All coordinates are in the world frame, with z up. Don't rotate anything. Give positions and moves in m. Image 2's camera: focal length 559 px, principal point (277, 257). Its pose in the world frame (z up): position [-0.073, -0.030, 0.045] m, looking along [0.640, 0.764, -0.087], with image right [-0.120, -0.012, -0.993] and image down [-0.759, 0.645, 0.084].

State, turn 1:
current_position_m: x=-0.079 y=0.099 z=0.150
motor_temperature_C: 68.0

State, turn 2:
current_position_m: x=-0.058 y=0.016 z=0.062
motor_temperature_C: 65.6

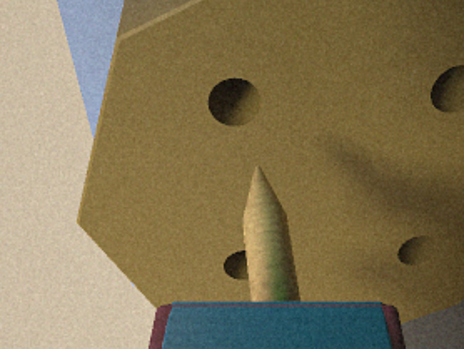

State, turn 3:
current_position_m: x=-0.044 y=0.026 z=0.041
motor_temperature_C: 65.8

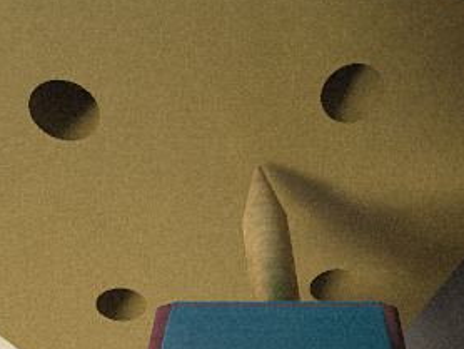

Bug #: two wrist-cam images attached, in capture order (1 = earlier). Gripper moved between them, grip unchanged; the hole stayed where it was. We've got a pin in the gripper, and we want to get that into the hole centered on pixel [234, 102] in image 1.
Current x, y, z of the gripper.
x=-0.044 y=0.026 z=0.041

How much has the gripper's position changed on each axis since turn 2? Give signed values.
x=0.014 y=0.010 z=-0.021
